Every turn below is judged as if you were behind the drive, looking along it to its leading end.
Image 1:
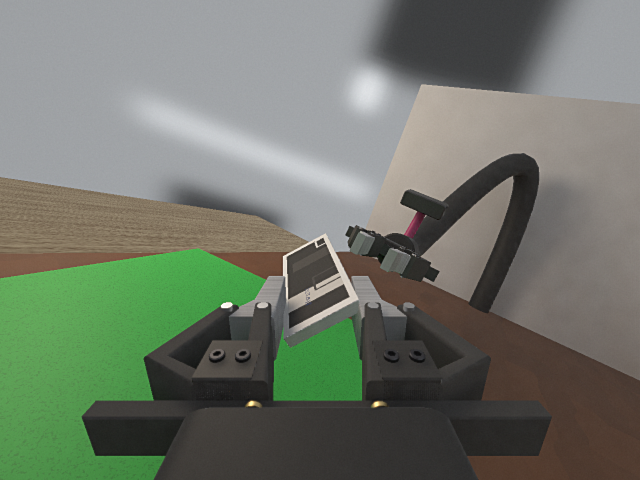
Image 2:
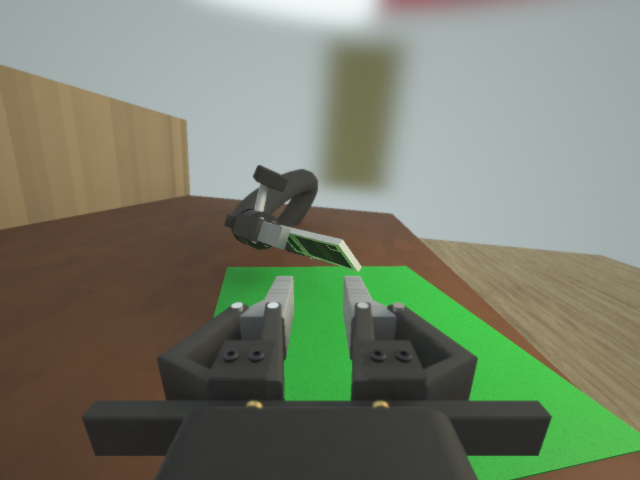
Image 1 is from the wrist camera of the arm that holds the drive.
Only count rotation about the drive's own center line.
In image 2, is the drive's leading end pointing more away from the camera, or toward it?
toward

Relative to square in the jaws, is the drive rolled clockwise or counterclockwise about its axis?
counterclockwise

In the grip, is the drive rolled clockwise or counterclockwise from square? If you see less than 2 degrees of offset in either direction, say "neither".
counterclockwise
